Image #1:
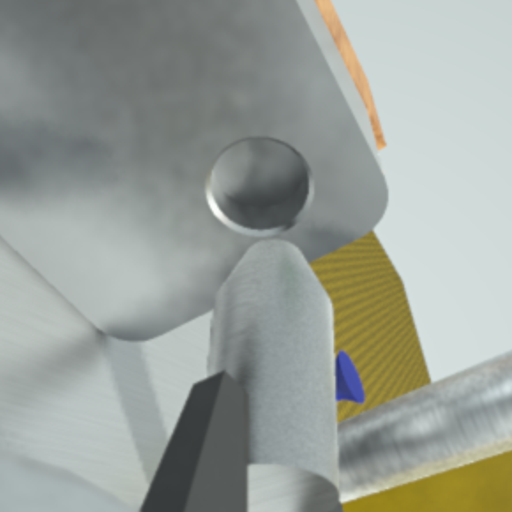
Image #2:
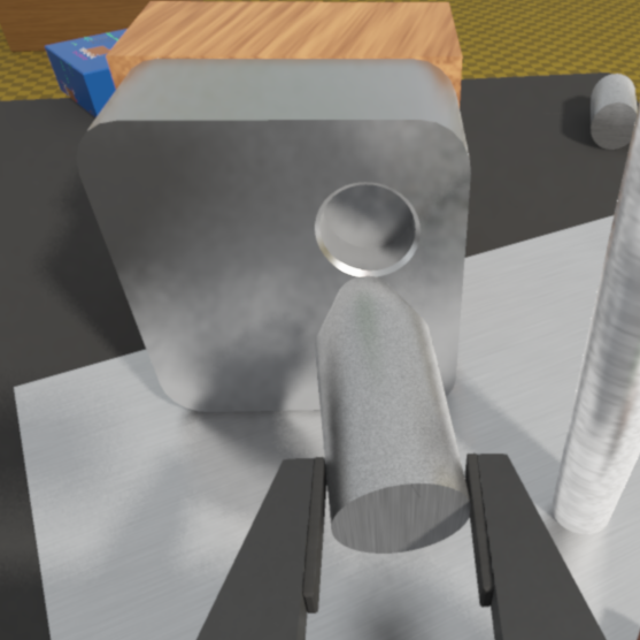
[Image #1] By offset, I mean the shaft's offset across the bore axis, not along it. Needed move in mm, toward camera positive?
-1.5 mm
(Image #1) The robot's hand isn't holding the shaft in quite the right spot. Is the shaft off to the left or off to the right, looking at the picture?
It's off to the right.
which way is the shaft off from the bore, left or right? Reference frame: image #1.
right
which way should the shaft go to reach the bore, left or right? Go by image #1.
left
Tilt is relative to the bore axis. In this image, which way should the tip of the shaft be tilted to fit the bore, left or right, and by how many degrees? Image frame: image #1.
Left, 2 degrees
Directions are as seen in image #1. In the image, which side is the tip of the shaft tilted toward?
Right
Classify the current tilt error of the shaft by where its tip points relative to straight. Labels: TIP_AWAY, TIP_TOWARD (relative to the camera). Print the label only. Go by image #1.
TIP_TOWARD
